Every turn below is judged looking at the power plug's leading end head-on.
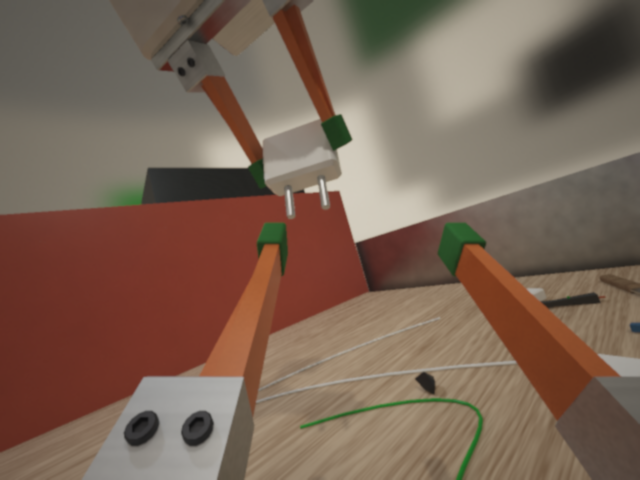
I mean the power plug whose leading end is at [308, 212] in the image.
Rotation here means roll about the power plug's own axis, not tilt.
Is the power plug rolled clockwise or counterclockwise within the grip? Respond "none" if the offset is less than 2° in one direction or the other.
Clockwise
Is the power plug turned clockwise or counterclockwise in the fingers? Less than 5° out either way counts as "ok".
Clockwise
